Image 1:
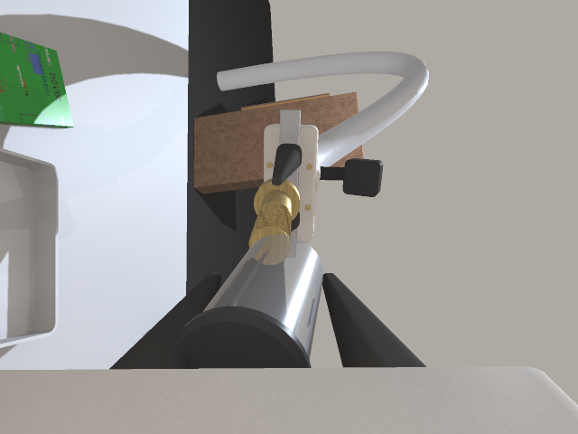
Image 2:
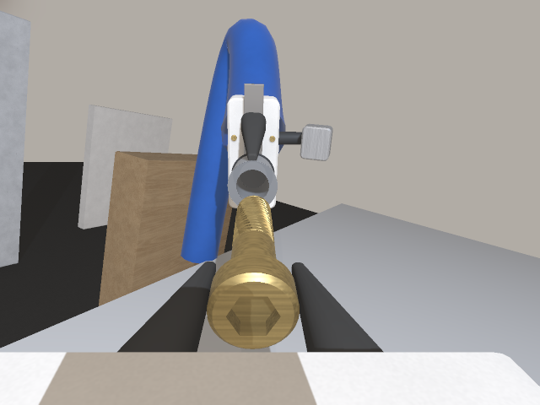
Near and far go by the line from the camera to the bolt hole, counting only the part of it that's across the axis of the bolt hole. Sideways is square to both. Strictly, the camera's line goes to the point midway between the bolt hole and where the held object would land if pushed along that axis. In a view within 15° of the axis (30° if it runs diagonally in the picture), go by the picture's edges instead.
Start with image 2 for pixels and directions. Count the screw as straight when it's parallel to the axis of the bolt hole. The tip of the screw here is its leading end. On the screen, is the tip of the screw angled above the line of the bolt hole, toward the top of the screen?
Yes
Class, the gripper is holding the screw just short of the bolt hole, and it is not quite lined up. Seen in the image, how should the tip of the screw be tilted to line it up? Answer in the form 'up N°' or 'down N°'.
down 9°
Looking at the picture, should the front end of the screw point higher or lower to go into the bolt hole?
lower
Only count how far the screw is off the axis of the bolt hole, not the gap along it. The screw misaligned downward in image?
Yes
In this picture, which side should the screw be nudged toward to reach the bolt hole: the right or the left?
It should be nudged toward the left.
